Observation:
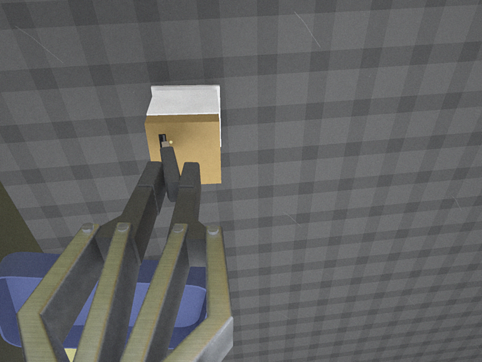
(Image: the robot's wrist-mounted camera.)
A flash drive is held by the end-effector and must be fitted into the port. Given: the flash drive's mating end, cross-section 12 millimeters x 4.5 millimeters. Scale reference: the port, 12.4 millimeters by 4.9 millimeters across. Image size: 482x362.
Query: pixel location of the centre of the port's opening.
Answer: (163, 142)
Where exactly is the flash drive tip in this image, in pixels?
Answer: (166, 149)
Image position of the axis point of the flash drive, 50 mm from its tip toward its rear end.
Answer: (174, 189)
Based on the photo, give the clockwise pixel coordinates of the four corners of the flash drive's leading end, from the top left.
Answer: (161, 141), (168, 141), (170, 157), (163, 157)
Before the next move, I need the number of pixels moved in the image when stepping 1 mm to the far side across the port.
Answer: 1.3
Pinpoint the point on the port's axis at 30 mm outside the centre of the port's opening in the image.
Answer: (158, 166)
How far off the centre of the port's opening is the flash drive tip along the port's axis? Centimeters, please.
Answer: 0.6 cm
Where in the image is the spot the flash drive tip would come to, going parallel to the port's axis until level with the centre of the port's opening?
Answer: (166, 145)
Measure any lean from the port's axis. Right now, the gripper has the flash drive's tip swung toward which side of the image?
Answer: Left
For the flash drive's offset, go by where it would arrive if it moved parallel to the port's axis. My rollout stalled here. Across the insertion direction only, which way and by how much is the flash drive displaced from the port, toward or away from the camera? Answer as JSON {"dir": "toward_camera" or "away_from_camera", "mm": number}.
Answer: {"dir": "away_from_camera", "mm": 2}
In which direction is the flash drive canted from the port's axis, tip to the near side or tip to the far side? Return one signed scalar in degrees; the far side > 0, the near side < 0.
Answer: 6
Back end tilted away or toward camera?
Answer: toward
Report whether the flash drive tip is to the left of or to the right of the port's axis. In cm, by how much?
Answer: right, 0.3 cm
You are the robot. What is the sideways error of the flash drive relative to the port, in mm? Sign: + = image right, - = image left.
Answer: +3 mm
